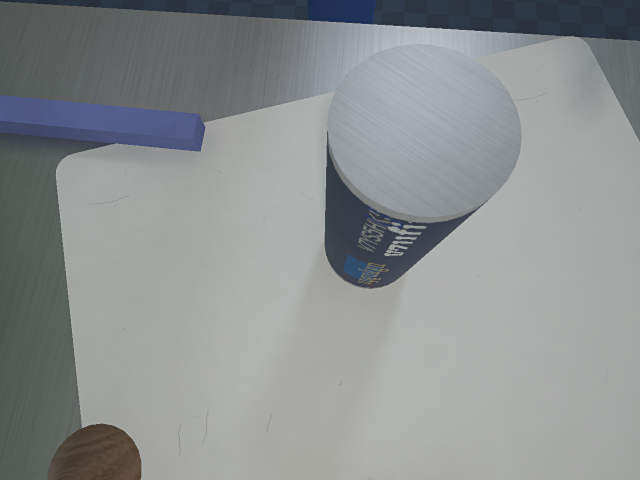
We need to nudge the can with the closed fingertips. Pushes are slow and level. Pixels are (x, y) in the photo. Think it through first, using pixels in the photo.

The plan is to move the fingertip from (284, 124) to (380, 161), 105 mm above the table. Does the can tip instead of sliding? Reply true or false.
Center of mass: (386, 207)
The push is 105 mm up, and the edge of the base is 26 mm past the center of mass.
Tipping takes table friction over about 0.2, and most tables have more.
Answer: true
